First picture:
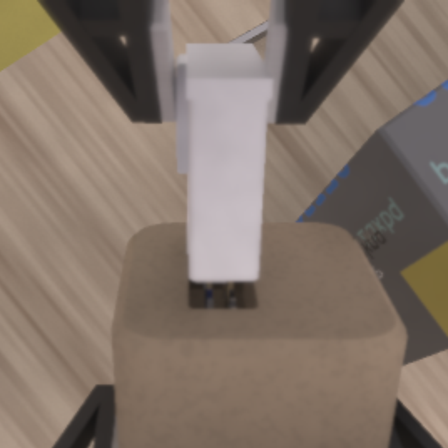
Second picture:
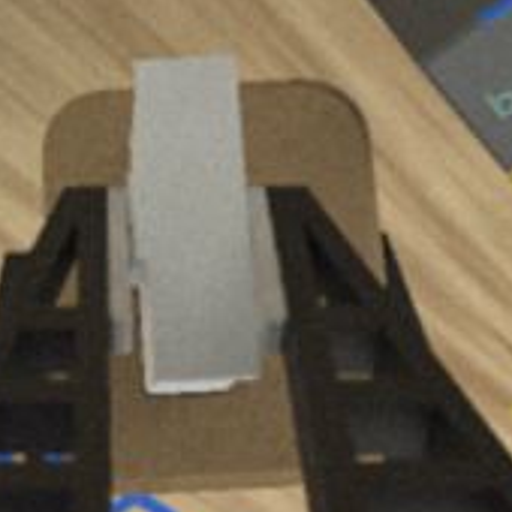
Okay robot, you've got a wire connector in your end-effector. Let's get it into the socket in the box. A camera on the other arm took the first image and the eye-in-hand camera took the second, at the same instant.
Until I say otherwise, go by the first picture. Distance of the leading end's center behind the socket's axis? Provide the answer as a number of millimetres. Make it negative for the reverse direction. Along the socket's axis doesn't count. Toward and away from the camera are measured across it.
0.0
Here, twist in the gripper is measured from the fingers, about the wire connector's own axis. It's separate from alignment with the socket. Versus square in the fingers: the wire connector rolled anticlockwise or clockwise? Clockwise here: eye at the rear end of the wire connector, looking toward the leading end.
Anticlockwise
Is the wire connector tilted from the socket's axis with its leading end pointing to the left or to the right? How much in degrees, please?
0°
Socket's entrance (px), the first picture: [219, 267]
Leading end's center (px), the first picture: [219, 242]
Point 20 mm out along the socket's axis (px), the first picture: [222, 116]
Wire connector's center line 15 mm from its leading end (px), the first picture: [222, 128]
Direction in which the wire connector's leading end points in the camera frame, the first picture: [0.00, 0.84, 0.54]
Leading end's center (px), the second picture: [178, 261]
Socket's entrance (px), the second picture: [177, 266]
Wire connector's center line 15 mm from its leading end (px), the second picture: [189, 232]
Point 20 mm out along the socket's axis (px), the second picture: [190, 229]
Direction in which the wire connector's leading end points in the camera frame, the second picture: [0.02, 0.21, 0.98]
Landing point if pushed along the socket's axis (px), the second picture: [176, 266]
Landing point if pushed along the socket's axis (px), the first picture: [218, 267]
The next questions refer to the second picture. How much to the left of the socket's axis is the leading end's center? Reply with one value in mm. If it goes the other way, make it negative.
0.1
